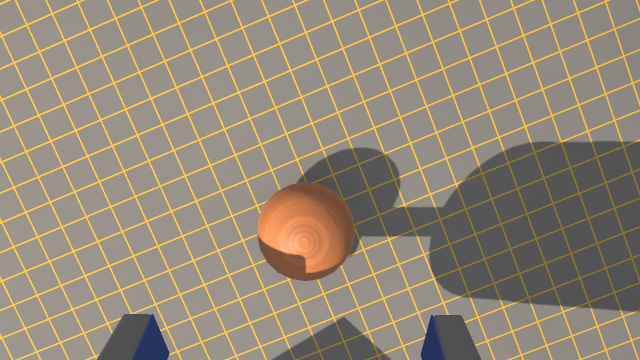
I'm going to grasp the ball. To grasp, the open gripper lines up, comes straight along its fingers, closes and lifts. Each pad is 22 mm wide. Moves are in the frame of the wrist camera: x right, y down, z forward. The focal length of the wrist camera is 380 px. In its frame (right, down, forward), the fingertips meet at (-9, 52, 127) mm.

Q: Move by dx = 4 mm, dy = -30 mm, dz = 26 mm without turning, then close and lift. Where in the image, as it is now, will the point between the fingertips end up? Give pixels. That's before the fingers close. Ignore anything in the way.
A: (307, 234)

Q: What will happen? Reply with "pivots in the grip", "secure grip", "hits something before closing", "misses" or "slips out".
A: secure grip

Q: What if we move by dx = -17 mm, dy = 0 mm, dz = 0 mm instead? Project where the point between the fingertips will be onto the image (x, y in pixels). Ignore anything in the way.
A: (242, 335)
